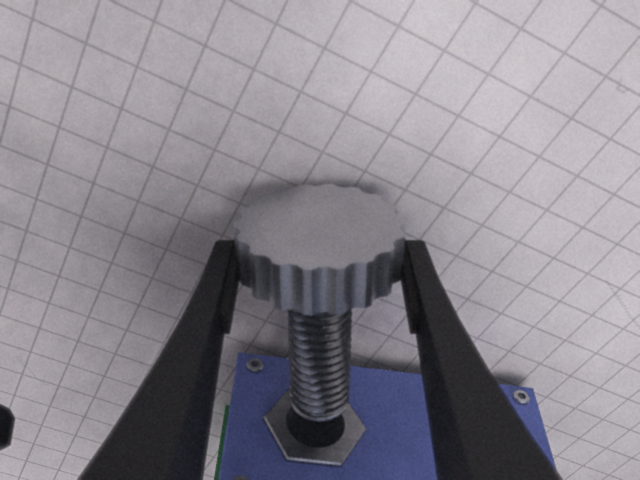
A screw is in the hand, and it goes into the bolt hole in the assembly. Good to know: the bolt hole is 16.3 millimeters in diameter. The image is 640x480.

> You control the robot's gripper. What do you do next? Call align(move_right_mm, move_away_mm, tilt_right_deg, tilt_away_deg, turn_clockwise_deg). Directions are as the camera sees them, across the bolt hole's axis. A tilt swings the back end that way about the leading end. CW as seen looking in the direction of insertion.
align(0.2, -1.0, 10, -5, 0)
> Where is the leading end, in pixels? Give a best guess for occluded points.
[319, 400]
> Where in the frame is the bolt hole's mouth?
[315, 422]
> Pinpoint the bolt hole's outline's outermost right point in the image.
[344, 429]
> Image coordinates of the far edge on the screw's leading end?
[324, 382]
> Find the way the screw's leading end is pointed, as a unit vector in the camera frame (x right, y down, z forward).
[0.00, 0.85, 0.52]
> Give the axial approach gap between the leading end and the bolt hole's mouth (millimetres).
7.7
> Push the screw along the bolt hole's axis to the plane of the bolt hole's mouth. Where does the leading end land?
[315, 418]
